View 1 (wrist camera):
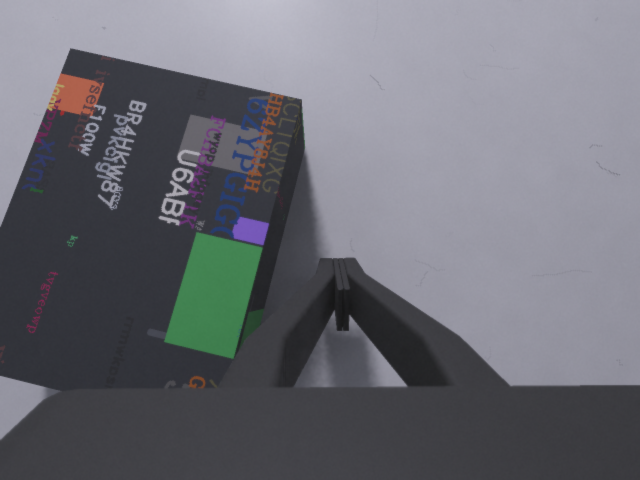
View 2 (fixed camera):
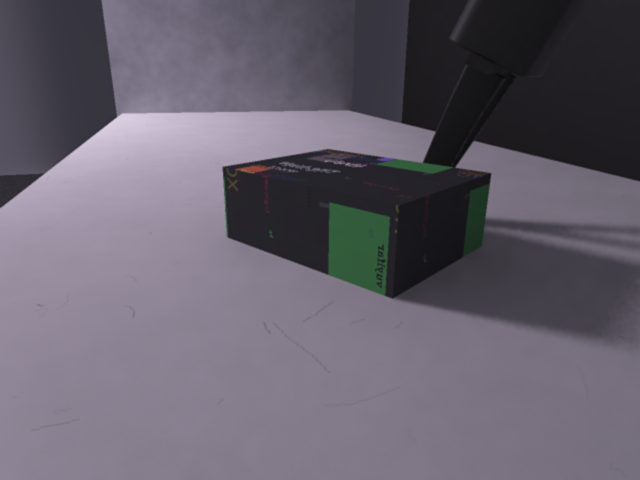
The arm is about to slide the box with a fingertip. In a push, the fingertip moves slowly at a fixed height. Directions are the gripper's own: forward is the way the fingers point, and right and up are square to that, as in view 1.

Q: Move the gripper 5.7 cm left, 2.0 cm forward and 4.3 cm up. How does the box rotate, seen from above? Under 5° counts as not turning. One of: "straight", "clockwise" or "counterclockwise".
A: counterclockwise

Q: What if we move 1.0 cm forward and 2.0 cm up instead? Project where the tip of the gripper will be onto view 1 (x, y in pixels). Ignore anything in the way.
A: (336, 229)

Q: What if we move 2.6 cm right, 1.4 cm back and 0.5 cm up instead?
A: (399, 277)

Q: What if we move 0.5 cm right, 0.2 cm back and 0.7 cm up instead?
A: (348, 263)

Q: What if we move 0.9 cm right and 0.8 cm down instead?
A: (356, 292)

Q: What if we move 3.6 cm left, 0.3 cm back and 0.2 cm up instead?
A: (260, 274)

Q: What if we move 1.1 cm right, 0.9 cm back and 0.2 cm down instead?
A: (363, 286)
